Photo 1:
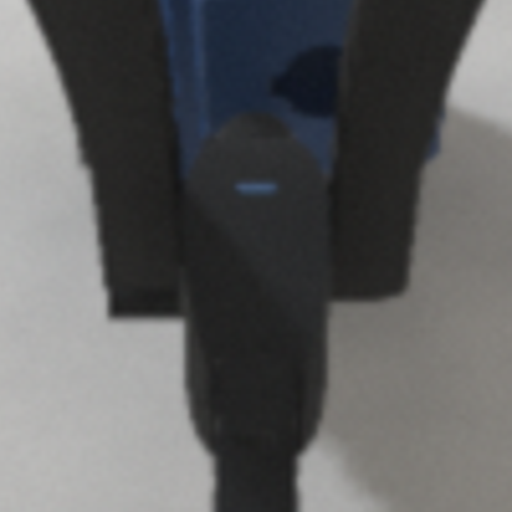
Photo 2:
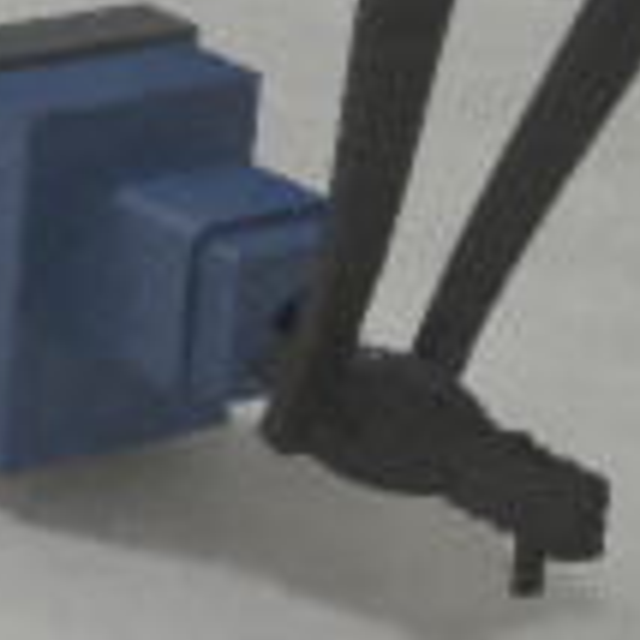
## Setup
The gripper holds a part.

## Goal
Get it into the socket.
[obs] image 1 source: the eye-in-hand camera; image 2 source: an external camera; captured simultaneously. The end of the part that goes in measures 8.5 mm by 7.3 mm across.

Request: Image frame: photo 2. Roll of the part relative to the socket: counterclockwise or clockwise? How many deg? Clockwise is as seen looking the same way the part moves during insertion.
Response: 3 degrees clockwise
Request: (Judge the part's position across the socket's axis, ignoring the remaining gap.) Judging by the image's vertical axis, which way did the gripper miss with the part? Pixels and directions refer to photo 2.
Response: Down
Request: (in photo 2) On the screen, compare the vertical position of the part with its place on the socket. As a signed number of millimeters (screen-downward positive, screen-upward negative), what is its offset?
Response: +6.4 mm
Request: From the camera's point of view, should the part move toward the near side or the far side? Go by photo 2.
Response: Toward the far side.
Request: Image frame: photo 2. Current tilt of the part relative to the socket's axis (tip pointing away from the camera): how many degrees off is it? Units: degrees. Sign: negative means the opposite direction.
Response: 7
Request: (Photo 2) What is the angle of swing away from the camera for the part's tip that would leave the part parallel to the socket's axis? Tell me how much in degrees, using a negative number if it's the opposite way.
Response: -7
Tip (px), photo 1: (256, 145)
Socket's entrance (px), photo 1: (323, 83)
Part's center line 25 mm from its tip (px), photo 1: (256, 294)
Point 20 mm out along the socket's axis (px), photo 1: (358, 201)
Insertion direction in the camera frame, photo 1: [-0.12, -0.61, 0.78]
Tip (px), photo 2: (276, 363)
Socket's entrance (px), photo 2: (300, 319)
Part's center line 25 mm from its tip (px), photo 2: (391, 422)
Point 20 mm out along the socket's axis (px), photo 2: (406, 370)
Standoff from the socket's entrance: 3.9 mm
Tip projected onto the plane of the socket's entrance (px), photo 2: (256, 353)
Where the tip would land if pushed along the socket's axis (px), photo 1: (251, 123)
